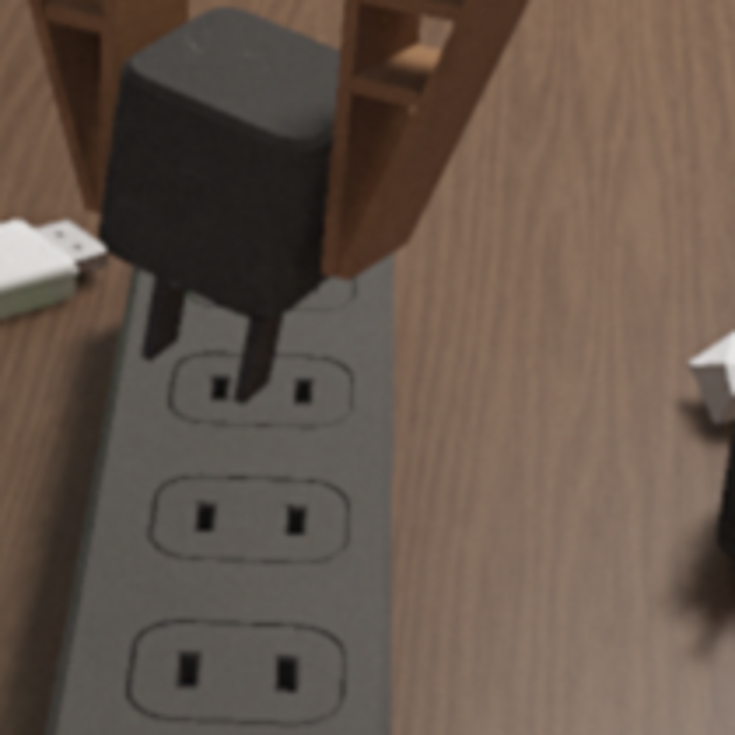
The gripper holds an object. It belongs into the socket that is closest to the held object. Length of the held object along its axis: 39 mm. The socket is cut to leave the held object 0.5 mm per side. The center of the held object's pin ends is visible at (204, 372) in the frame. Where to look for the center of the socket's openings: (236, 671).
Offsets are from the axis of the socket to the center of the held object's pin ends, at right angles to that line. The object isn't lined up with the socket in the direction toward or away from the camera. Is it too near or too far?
Too far
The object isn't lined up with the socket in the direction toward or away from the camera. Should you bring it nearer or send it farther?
Nearer
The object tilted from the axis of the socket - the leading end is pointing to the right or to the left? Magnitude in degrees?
9° left
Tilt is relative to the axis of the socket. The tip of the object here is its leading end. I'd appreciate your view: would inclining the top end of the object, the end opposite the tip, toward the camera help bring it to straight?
No
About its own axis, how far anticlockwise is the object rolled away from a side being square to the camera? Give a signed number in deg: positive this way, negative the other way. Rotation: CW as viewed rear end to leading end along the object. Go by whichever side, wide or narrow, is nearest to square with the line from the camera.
-25
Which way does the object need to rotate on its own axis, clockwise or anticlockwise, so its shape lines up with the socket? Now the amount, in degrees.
27° anticlockwise
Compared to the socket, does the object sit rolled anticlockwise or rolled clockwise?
Clockwise
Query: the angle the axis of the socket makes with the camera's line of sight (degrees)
54
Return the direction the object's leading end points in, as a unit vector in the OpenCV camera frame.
[-0.18, 0.73, 0.66]
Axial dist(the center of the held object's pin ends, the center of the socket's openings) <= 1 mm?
No
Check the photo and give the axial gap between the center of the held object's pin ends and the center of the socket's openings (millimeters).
42.3
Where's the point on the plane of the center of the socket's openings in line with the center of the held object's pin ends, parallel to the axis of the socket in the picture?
(202, 663)
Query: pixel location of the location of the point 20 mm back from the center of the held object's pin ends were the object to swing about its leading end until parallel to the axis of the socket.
(205, 215)
